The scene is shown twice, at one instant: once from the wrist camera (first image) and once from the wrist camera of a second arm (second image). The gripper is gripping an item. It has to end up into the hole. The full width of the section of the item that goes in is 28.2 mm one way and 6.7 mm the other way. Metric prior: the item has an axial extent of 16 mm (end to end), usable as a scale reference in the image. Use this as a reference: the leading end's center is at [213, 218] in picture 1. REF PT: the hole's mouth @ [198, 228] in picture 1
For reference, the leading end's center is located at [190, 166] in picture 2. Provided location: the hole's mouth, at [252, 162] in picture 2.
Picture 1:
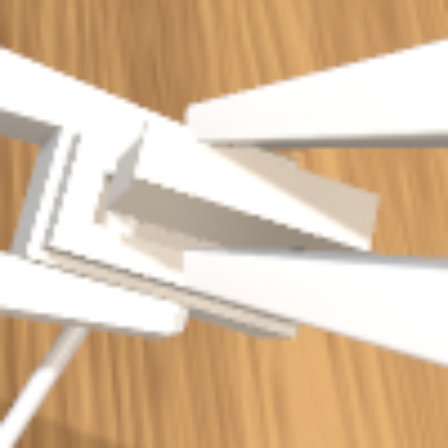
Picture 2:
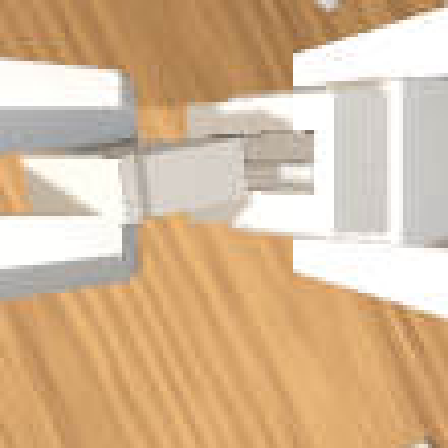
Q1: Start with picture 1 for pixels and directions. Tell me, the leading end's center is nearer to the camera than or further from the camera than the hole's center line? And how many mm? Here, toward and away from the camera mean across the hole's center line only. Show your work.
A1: Picture 1: leading end at [213, 218], hole at [198, 228]
Picture 2: leading end at [190, 166], hole at [252, 162]
Let g be the gap along the axis, d the offset away from picture 1's camera, and s the offset downward in picture 1
s ≈ -0.9 mm
In picture 1 it looks 2.2 mm out along the axis: 0.31 g + 0.95 d + 0.01 s = 2.2
In picture 2 it looks 7.5 mm out along the axis: 0.87 g + 0.42 d + 0.24 s = 7.5
Solving: g = 9.2 mm, d = -0.7 mm
=> nearer, 0.7 mm
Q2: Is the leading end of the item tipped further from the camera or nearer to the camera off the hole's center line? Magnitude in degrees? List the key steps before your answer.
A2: Leading end at [213, 218]
10 mm back along its center line: [241, 198]
If it were straight, that would be at [239, 211]
The difference has a component of 5.1 px further from the camera
At about 7.82 px/mm, that's 5.1 / 7.82 = 0.7 mm
Its rear end leans asin(0.7 / 10) = 4° that way, so its leading end points nearer to the camera
=> nearer, 4°
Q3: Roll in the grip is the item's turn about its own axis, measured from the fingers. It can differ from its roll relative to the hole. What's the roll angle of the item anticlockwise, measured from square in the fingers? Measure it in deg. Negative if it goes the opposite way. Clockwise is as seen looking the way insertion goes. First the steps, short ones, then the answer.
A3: Across its leading end, its midline runs from [110, 185] to [314, 250]
Square in the fingers, that would run from [107, 216] to [315, 219]
So it's rolled about 17° clockwise
=> -17
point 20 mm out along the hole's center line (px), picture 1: [249, 216]
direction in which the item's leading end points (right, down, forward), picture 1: [-0.22, 0.23, 0.95]
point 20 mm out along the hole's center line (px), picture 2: [105, 162]
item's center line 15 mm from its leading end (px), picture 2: [78, 186]
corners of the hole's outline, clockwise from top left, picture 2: [200, 135], [312, 131], [312, 194], [200, 189]
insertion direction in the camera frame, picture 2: [0.91, 0.00, 0.42]
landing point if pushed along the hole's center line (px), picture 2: [256, 166]
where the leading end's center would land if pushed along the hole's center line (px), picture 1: [192, 223]
